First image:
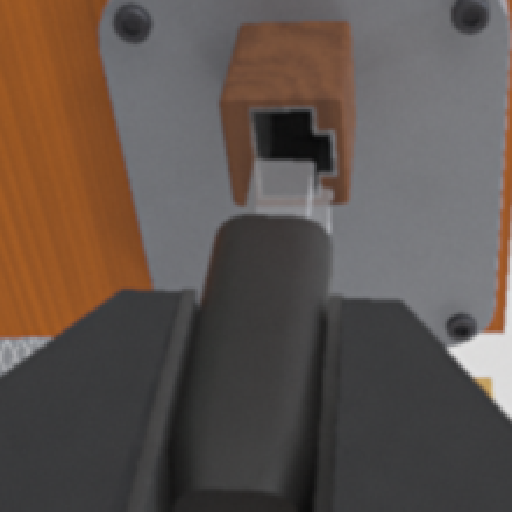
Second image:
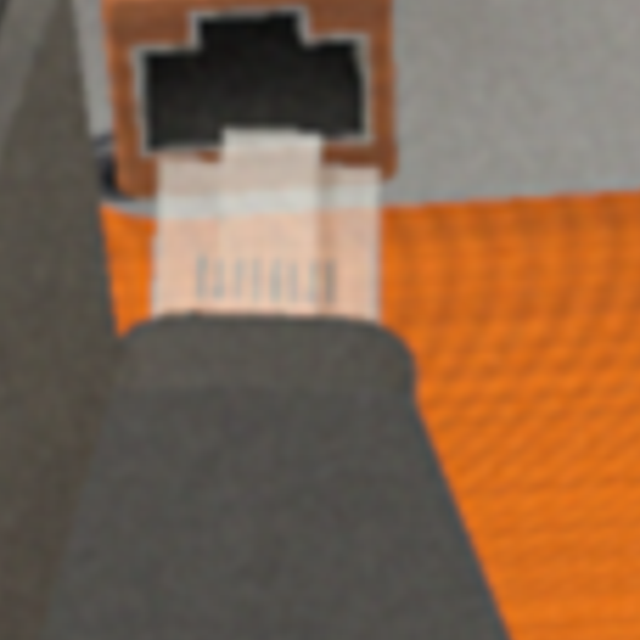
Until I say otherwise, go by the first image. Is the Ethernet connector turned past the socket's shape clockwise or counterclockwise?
clockwise
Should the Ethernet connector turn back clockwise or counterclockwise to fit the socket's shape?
counterclockwise
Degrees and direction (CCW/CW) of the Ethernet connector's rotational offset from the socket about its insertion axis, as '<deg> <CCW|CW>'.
5 CW
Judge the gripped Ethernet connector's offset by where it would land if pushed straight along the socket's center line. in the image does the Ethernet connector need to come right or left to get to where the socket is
left
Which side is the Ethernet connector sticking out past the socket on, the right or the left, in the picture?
right
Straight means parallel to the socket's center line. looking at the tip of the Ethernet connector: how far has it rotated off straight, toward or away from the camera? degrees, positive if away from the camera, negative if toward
+4°
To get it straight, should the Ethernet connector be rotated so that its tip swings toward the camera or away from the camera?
Toward the camera
